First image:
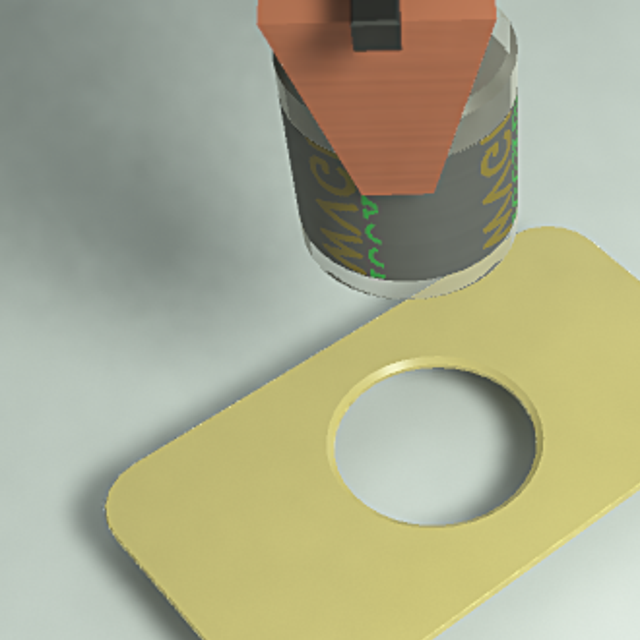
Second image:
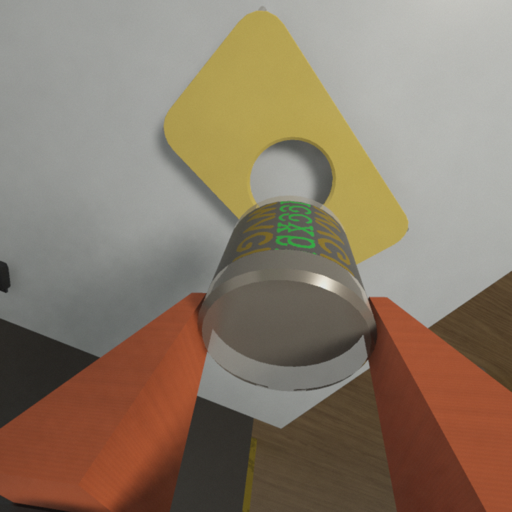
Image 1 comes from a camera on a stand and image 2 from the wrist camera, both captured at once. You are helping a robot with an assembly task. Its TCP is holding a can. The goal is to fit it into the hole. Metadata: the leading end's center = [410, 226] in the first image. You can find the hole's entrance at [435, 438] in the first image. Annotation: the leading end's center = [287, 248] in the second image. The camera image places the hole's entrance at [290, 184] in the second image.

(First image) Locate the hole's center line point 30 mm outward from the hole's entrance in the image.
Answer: [430, 372]
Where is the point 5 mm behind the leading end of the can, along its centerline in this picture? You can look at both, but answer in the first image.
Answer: [409, 210]
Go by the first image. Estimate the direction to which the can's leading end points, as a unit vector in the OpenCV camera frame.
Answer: [-0.04, 0.53, 0.85]
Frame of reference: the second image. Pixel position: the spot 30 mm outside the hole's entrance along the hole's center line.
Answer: [289, 199]
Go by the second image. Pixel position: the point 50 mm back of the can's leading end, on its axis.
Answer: [283, 334]
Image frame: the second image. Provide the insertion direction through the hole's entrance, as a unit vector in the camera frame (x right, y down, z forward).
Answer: [0.12, -0.55, 0.83]
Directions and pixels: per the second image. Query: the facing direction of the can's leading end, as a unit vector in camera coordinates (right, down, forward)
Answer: [0.12, -0.55, 0.83]
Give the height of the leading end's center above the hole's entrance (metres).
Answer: 0.086 m
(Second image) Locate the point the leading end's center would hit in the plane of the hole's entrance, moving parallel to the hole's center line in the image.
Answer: [290, 187]
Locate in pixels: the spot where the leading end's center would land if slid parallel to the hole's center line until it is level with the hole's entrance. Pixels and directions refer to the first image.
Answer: [428, 438]
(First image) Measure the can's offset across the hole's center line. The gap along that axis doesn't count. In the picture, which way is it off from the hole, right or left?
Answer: left
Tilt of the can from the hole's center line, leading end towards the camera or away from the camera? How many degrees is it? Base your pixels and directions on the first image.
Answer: 0°
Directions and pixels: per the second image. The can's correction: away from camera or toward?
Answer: Toward the camera.
